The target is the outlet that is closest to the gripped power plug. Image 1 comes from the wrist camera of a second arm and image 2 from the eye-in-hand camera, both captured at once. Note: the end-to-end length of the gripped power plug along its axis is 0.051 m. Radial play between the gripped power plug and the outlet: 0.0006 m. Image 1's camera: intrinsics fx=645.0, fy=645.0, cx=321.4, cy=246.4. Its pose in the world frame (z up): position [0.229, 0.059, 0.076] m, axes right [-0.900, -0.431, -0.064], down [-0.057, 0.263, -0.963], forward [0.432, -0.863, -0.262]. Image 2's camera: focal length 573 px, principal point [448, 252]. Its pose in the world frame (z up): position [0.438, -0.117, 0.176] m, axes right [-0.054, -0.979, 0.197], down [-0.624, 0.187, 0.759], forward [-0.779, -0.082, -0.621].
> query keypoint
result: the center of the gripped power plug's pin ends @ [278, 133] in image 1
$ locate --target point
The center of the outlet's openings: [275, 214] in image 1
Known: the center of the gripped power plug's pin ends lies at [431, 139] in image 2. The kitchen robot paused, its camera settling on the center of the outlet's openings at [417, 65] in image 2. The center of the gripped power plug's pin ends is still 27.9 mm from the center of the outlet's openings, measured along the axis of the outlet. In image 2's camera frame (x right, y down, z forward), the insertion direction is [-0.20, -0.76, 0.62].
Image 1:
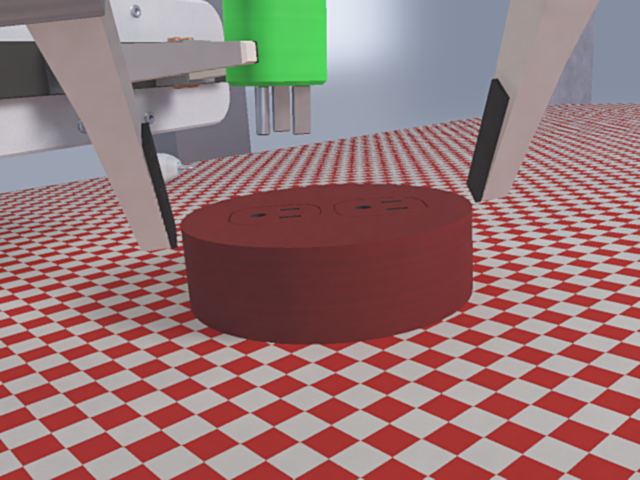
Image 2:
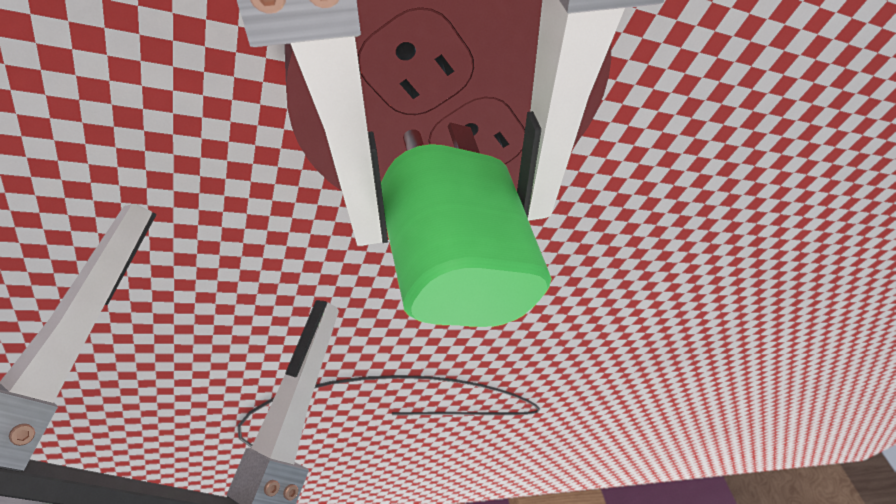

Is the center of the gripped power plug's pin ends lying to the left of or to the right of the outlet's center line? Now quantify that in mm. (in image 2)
1.9 mm left

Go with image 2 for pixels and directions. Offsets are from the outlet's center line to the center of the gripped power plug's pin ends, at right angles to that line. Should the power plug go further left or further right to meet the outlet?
right

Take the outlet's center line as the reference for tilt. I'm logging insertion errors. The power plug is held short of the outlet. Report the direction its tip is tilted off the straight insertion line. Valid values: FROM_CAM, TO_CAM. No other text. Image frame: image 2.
TO_CAM

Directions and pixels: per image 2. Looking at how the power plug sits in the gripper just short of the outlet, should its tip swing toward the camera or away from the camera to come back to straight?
Its tip should swing 3° away from the camera.

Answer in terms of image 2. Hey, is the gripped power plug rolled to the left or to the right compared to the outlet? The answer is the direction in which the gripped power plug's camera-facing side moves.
left

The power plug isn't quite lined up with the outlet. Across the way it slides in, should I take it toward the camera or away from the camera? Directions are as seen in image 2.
toward

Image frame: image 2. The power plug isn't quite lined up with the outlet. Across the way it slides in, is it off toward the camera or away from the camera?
away
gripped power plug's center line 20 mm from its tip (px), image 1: [276, 71]
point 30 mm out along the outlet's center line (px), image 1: [267, 127]
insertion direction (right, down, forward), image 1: [0.06, 0.96, 0.26]
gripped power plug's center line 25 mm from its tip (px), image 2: [452, 208]
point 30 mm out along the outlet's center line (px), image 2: [436, 130]
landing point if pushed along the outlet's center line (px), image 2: [414, 80]
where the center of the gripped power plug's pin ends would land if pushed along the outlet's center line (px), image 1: [285, 215]
